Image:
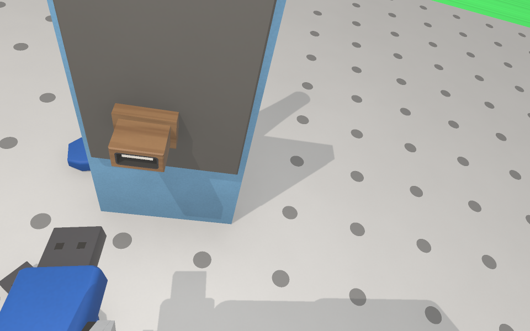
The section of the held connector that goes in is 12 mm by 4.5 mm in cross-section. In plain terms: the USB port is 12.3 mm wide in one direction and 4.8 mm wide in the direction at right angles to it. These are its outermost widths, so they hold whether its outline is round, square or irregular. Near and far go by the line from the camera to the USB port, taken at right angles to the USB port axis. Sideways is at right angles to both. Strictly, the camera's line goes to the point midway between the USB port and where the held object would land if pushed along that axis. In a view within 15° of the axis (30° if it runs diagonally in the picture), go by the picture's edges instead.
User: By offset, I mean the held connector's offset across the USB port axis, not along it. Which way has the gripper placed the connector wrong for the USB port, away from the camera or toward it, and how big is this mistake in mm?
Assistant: Toward the camera, 2.7 mm.
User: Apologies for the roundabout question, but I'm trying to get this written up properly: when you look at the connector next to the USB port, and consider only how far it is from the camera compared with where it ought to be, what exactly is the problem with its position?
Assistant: It's too close to the camera
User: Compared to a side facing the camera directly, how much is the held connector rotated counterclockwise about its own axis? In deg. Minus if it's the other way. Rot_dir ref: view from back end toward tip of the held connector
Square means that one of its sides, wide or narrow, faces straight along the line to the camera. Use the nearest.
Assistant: +29
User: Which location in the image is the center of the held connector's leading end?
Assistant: (80, 231)
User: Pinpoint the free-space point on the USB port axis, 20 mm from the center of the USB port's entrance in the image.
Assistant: (121, 214)
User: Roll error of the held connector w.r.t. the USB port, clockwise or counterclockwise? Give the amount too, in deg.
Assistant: 11° counterclockwise
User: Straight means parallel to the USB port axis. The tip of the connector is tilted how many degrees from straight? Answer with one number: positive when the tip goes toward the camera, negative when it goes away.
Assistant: -5°
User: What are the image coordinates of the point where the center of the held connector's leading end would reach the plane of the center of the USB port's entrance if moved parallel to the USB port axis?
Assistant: (110, 147)
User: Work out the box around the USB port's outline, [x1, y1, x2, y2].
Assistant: [115, 153, 156, 168]
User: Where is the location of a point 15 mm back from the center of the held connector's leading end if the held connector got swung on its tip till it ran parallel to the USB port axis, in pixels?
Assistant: (60, 288)
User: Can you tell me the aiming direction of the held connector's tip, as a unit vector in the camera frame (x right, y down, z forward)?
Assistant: [-0.04, -0.71, 0.70]
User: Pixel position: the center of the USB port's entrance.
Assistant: (136, 160)
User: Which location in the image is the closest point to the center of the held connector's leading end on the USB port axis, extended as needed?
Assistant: (113, 243)
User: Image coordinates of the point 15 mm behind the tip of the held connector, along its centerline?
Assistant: (60, 286)
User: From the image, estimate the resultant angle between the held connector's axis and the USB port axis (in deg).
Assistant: 5
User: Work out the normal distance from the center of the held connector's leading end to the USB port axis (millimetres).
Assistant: 8.9
